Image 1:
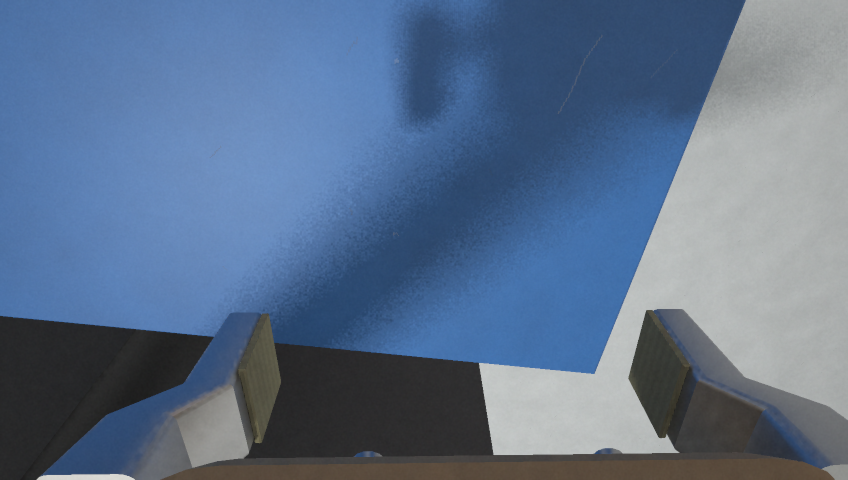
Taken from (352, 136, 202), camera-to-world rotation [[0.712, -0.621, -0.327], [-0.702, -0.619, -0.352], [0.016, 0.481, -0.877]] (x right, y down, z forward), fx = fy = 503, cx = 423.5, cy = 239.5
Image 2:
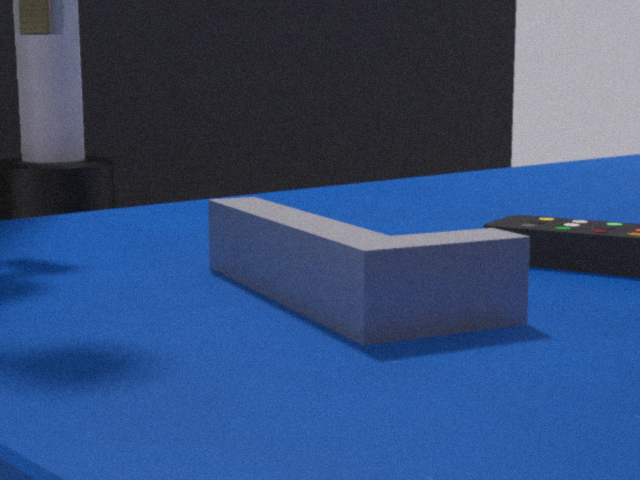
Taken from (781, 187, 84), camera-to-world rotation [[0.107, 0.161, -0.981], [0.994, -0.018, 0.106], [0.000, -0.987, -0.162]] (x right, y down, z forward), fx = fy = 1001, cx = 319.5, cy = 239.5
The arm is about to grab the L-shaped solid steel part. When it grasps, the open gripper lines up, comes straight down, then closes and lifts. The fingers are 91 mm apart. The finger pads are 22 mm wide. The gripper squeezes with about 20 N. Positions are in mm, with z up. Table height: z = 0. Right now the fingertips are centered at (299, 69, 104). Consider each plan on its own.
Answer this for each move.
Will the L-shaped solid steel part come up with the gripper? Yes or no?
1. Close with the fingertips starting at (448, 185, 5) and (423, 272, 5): Yes
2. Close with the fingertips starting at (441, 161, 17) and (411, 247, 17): Yes
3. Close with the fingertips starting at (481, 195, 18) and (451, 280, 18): No
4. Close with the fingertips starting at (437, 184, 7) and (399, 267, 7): Yes
